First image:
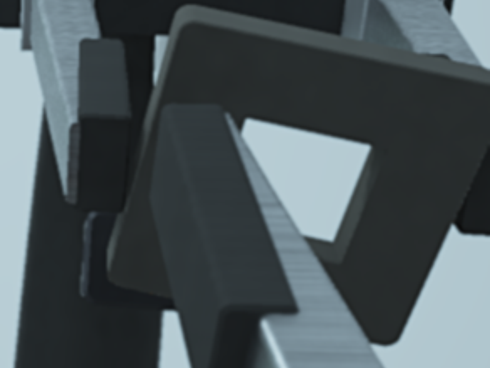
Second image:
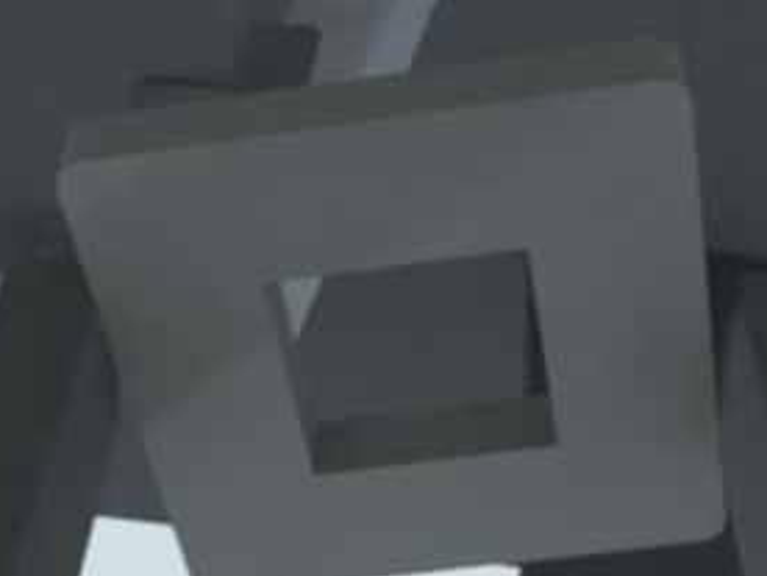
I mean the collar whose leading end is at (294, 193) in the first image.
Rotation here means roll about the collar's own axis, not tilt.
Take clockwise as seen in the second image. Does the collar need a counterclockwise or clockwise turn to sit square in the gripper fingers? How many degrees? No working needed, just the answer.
10 deg clockwise
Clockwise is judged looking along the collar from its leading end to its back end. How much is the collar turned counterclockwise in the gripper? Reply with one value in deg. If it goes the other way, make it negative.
-10
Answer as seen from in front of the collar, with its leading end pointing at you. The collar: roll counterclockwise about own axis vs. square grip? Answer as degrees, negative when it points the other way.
-10
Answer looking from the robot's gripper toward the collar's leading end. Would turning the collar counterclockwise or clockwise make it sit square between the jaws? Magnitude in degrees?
10 deg clockwise
